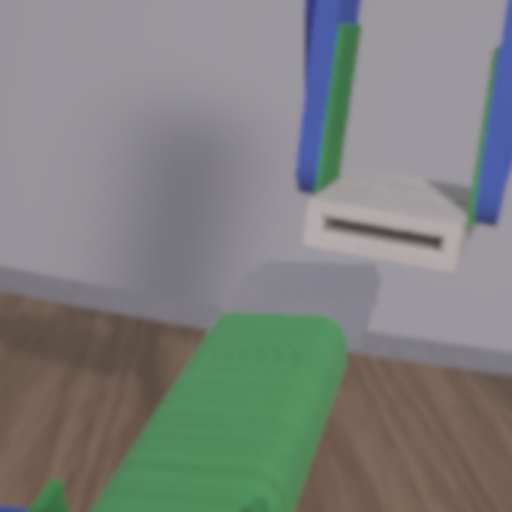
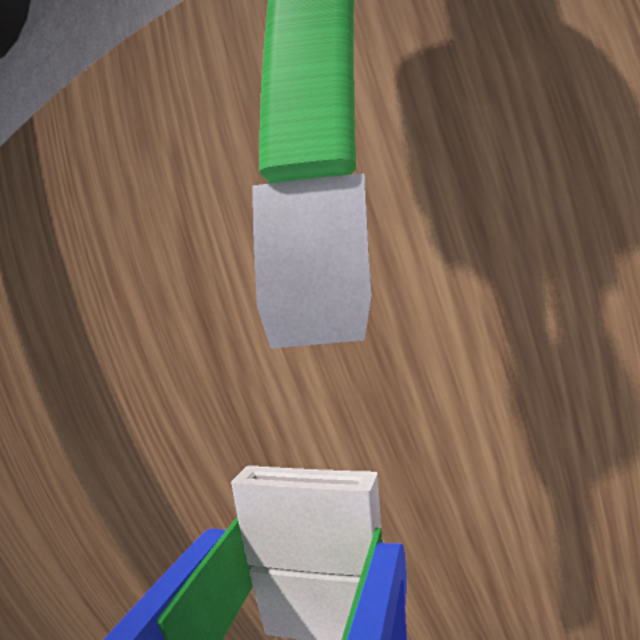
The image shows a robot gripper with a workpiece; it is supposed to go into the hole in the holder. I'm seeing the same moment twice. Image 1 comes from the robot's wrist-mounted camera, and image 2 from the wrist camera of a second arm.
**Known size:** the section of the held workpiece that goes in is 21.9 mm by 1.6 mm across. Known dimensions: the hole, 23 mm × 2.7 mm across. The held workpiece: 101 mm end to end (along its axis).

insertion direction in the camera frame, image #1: [0.09, -0.11, 0.99]

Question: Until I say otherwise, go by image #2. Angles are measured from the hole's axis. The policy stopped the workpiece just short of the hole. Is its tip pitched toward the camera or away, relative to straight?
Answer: Its tip is pitched toward the camera.

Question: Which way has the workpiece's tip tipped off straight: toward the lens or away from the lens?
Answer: Toward the lens, by 7°.
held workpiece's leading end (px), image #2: (317, 344)

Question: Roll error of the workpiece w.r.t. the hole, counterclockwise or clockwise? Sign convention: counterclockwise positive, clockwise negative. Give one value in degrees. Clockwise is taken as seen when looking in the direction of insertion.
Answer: 8

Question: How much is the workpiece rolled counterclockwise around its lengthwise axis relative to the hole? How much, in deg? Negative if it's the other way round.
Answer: 8

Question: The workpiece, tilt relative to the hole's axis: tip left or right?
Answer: right

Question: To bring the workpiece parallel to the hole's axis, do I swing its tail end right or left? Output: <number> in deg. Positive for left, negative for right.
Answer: -2
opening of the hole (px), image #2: (303, 478)
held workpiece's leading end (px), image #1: (321, 264)
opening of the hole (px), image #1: (381, 235)
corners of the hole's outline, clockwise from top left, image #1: (323, 217), (442, 238), (440, 252), (321, 231)
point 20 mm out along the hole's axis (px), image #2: (294, 382)
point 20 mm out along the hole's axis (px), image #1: (359, 259)
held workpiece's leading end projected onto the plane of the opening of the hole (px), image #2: (327, 478)
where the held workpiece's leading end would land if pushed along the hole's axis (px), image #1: (355, 231)
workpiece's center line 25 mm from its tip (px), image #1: (291, 323)
